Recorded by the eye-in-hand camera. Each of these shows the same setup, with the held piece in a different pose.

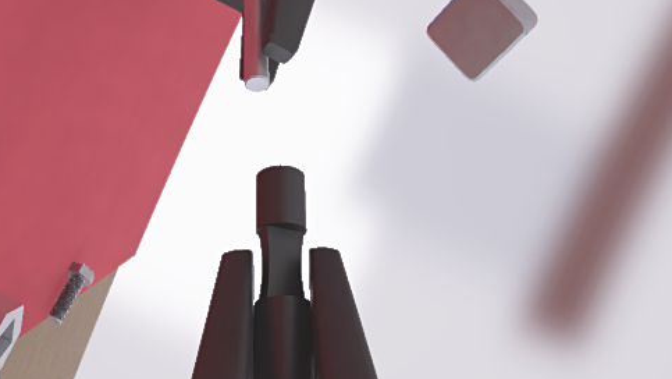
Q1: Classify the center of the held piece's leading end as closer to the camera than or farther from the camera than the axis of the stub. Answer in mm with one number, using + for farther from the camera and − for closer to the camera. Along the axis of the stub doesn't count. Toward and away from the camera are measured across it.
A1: -1
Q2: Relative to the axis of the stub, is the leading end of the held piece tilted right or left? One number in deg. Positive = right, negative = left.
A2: 1
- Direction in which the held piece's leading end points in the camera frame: [0.00, -0.88, 0.47]
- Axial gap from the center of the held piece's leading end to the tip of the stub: 28 mm

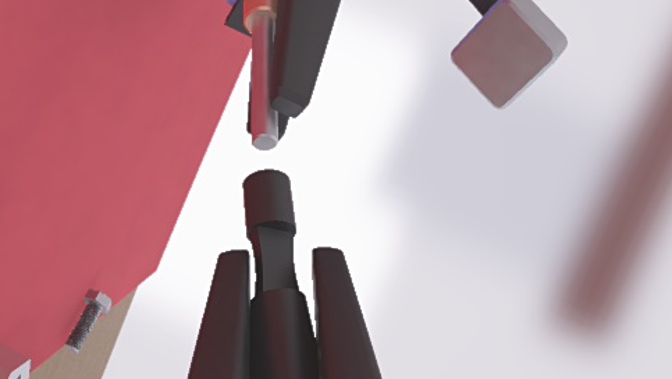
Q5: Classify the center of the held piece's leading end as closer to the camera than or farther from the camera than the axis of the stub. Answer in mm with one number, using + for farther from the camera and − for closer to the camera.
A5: 2
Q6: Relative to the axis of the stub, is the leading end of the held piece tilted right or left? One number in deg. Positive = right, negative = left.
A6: -4
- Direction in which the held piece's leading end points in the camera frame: [-0.08, -0.80, 0.59]
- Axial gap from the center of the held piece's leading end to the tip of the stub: 9 mm

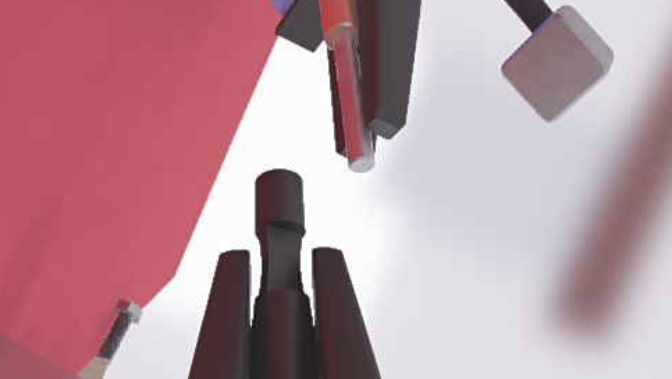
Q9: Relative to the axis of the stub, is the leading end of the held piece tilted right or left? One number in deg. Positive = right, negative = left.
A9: 0
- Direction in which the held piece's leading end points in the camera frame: [-0.01, -0.81, 0.59]
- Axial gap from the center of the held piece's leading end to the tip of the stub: 3 mm

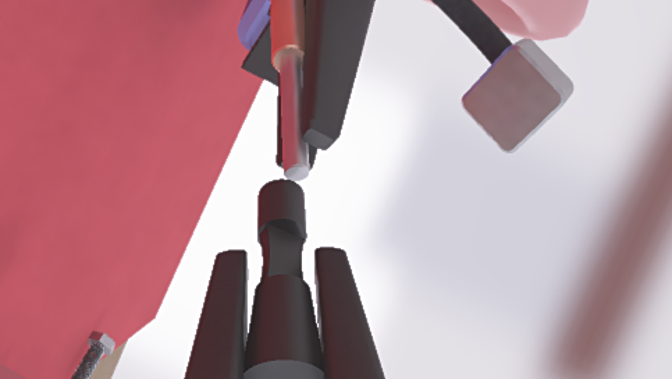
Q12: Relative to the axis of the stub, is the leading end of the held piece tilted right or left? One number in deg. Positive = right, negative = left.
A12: 0
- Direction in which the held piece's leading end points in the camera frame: [0.01, -0.62, 0.78]
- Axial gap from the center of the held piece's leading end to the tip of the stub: 6 mm

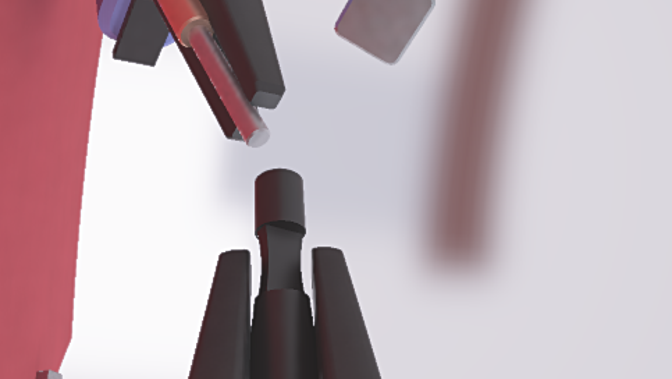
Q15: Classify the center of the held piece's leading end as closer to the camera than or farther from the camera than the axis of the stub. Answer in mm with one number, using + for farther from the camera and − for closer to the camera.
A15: 1
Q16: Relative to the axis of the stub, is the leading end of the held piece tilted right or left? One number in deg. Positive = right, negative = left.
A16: 23
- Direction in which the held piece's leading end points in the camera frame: [-0.01, -0.81, 0.59]
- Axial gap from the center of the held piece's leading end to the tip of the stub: 12 mm

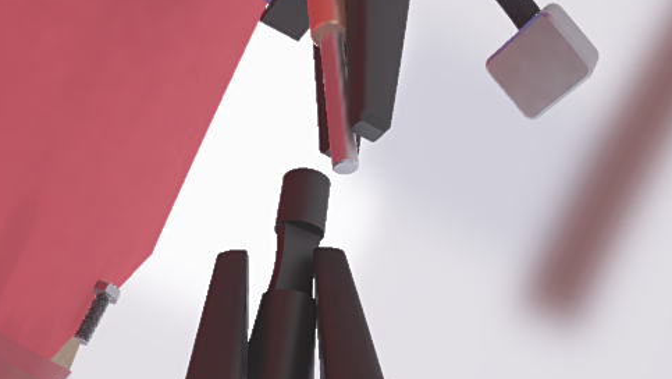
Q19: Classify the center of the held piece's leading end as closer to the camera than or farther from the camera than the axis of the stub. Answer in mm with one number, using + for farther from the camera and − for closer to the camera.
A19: -2
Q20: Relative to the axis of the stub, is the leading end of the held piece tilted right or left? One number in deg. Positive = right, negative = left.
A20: 10
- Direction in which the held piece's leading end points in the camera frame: [0.16, -0.82, 0.55]
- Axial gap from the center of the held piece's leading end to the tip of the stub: 3 mm

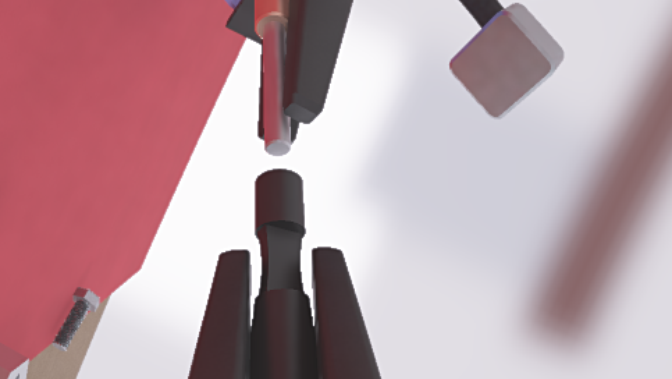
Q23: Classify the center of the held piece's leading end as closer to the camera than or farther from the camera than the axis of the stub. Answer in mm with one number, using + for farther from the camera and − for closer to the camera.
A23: 0
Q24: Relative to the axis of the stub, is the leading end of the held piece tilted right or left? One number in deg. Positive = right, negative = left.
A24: 0
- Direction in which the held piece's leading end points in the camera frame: [-0.01, -0.81, 0.59]
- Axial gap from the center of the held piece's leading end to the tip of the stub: 9 mm
